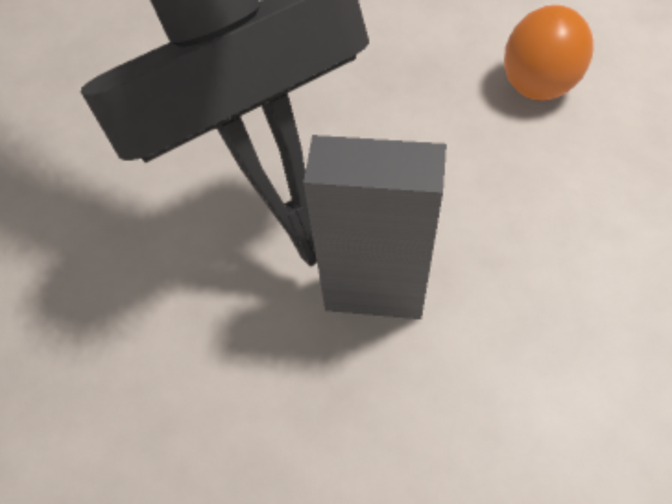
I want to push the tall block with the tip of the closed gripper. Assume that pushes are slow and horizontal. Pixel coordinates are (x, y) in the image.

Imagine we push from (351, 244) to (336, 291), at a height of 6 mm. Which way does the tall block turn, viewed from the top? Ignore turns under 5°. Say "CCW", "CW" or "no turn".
CCW
